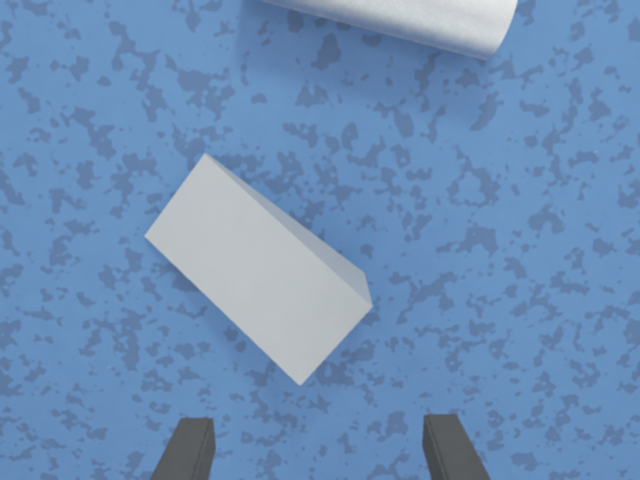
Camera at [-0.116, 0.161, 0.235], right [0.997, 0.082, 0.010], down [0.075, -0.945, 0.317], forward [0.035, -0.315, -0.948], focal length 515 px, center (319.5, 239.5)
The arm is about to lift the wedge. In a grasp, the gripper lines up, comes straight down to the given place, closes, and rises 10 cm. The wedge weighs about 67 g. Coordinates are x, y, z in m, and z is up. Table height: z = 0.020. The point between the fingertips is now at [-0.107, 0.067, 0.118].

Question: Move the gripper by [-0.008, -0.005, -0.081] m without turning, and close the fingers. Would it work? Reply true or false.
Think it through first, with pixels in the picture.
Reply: Open fingertips: [229, 313] and [363, 311]
Their height above the table: 0.017 m
Way in: a finger hits the wedge at [227, 315].
Answer: false

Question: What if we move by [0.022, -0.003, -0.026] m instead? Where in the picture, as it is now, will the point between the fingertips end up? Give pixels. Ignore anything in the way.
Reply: [384, 389]

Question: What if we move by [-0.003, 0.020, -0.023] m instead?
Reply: [313, 325]
